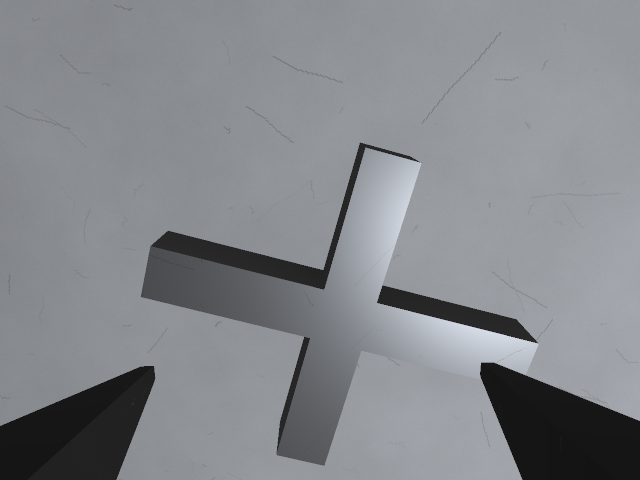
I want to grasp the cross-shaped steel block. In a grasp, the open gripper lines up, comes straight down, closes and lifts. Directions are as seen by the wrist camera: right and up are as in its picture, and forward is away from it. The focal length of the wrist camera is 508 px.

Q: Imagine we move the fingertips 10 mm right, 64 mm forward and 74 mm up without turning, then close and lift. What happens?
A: It swings in the fingers, since they grip too far from its center of mass.

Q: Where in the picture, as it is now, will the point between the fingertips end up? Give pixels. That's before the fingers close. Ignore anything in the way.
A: [343, 151]

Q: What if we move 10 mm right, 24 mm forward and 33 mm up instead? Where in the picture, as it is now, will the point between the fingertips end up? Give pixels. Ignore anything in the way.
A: [347, 252]

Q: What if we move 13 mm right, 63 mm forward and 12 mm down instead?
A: [351, 360]

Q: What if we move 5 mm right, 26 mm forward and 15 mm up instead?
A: [332, 306]

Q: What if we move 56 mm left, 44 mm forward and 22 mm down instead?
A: [169, 398]

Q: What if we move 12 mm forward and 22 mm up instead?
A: [318, 289]

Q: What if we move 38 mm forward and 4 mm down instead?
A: [318, 354]

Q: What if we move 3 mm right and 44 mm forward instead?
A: [326, 340]
